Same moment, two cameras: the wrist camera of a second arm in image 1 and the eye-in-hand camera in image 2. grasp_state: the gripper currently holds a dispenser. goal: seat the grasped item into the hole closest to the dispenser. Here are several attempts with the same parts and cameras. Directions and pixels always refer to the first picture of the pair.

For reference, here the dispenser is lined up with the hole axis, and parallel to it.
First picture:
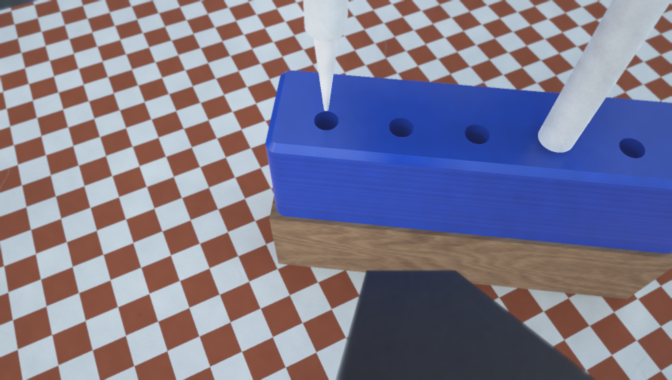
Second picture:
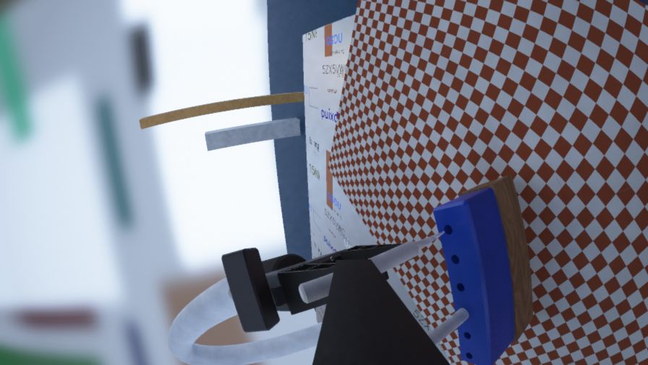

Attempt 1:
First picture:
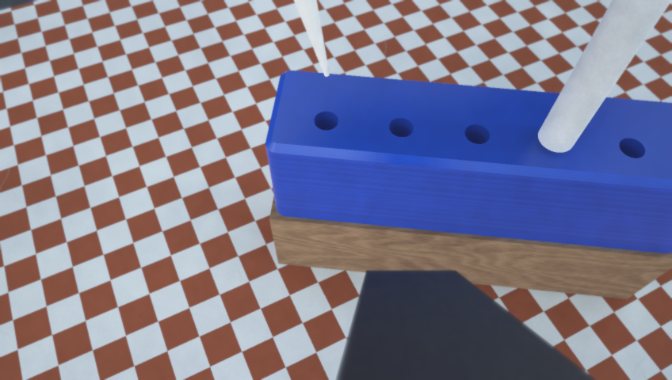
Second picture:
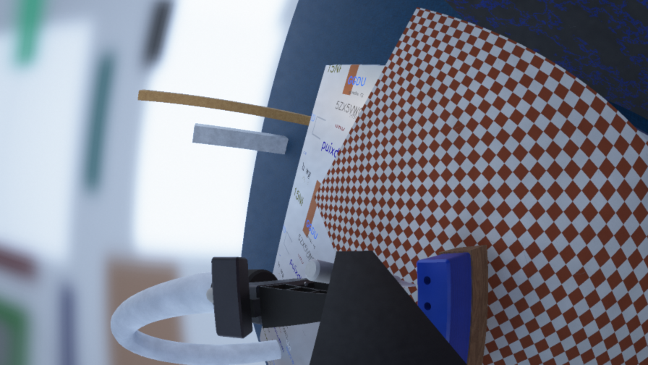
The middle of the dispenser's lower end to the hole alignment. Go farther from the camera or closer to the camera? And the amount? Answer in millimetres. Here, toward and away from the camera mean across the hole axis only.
closer, 1.1 mm
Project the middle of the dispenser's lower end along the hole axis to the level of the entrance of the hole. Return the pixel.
(327, 117)
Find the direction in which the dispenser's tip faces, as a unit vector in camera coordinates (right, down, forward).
[0.23, 0.69, 0.69]

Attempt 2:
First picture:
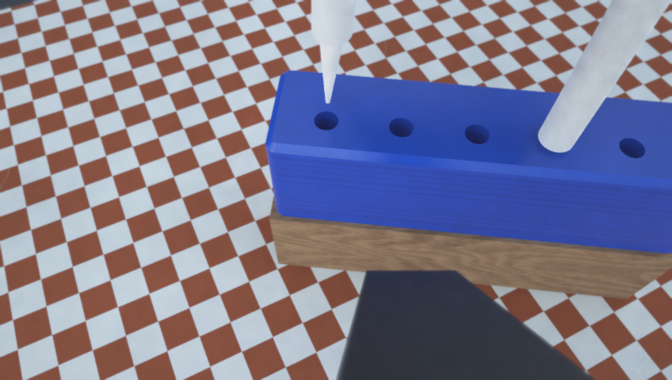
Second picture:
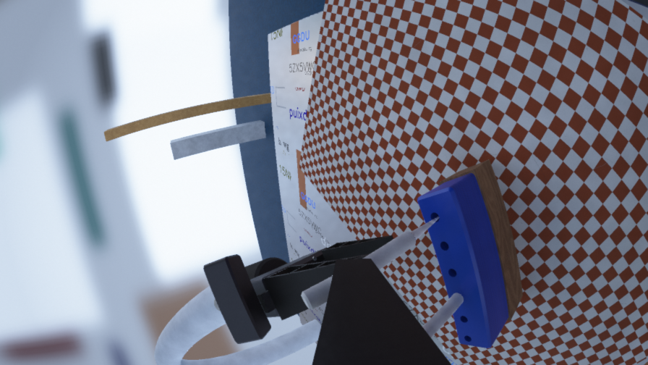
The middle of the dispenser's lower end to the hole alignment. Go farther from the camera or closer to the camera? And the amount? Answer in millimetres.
closer, 4.2 mm
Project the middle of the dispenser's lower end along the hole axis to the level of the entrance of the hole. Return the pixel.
(327, 107)
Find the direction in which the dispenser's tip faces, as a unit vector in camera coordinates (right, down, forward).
[-0.05, 0.43, 0.90]
